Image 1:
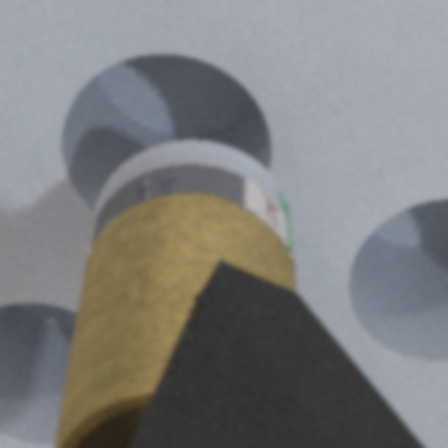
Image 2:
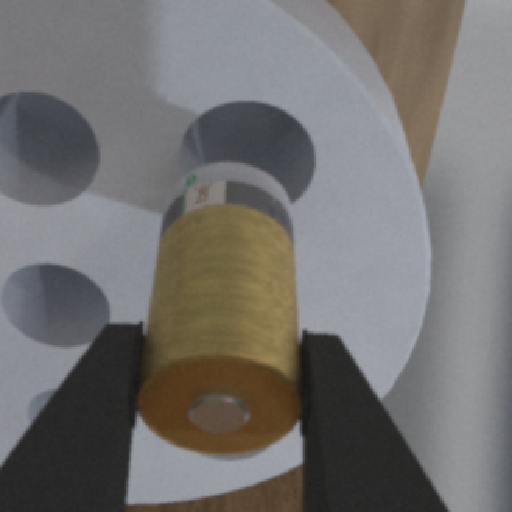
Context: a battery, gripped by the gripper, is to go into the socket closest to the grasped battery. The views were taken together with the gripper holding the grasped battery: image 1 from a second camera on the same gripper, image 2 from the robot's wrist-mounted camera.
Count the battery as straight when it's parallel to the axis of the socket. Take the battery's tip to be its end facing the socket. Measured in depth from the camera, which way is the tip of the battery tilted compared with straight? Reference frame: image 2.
Toward the camera

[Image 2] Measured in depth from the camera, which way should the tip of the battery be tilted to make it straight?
Away from the camera

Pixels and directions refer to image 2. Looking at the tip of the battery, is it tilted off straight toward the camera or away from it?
Toward

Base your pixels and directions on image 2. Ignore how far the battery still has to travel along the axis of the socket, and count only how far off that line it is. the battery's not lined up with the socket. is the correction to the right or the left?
to the right

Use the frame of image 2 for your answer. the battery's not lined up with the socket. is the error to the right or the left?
to the left

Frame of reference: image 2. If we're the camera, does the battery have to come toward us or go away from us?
toward us

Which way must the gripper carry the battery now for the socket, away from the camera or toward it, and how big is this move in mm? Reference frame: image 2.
Toward the camera, 6.3 mm.

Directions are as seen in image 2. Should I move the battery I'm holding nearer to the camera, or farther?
I should move it nearer.
